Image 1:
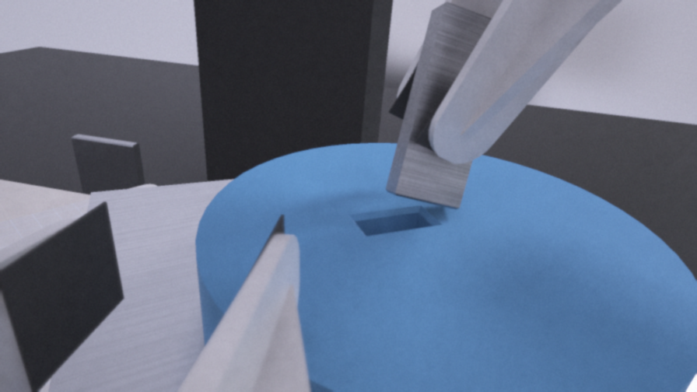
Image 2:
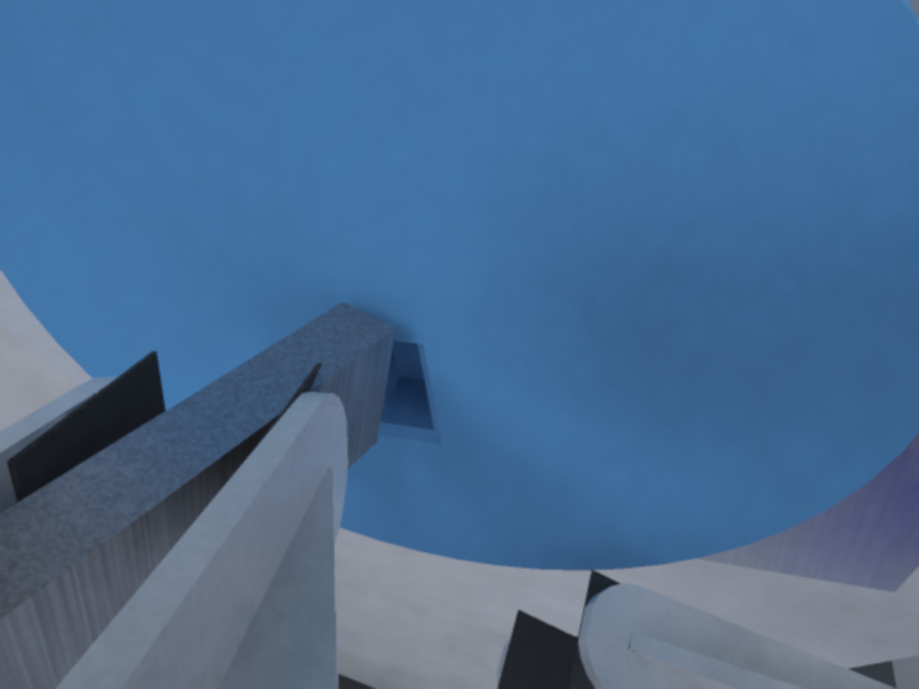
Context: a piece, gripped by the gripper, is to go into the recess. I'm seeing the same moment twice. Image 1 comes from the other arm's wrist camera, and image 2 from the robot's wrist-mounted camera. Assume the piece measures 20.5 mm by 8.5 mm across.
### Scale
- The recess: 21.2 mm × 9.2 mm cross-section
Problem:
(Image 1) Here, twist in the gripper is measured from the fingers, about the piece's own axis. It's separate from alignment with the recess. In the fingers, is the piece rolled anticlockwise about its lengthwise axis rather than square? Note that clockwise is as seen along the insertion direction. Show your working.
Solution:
Across its tip, its midline runs from (391, 193) to (450, 207)
Square in the fingers, that would run from (394, 194) to (446, 206)
So it's rolled about 11° clockwise
=> no
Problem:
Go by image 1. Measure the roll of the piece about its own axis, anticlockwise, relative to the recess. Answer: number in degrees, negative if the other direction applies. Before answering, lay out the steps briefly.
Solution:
Across its tip, its midline runs from (391, 193) to (450, 207)
Matched to the recess, that would run from (394, 194) to (446, 206)
So it's rolled about 10° clockwise
=> -10
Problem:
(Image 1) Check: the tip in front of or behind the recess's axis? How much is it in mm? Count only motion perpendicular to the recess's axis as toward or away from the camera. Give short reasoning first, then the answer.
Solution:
Image 1: tip at (421, 200), recess at (394, 219)
Image 2: tip at (363, 372), recess at (395, 393)
Let g be the gap along the axis, d the offset away from image 1's camera, and s the offset to the right in image 1
s ≈ 6.7 mm
In image 1 it looks 6.6 mm out along the axis: 0.88 g + 0.48 d - 0.01 s = 6.6
In image 2 it looks -5.1 mm across the axis (right is positive): -0.98 d + 0.19 s = -5.1
Solving: g = 4.0 mm, d = 6.5 mm
=> 6.5 mm behind
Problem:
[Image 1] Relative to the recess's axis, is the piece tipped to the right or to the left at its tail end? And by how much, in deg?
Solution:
6° right
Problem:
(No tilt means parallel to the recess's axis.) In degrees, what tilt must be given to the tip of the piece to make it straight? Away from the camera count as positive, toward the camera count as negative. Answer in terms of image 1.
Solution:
+23°
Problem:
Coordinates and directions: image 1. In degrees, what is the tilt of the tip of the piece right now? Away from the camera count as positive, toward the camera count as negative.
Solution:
-23°
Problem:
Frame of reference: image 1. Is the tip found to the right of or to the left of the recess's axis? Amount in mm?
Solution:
6.7 mm right
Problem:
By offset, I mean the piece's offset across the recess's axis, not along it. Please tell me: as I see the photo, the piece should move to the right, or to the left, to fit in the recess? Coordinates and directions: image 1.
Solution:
To the left
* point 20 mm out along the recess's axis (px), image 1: (403, 154)
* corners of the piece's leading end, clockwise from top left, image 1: (387, 192), (444, 205), (455, 209), (396, 195)
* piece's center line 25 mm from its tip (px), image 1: (443, 117)
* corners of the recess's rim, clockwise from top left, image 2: (353, 342), (414, 350), (432, 437), (378, 429)
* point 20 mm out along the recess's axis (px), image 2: (351, 509)
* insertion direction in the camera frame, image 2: [0.22, -0.72, 0.65]
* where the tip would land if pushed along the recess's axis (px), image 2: (372, 351)
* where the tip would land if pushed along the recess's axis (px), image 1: (419, 212)
